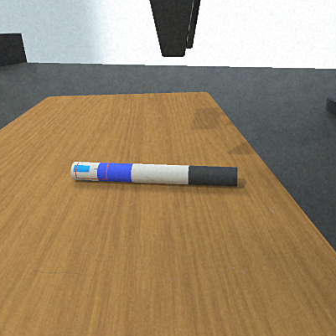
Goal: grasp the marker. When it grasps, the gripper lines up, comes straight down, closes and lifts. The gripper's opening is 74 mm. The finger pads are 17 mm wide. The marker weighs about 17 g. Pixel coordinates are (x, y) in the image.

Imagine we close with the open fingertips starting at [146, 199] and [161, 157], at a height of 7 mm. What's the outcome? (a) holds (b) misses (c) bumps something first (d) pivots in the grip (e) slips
a
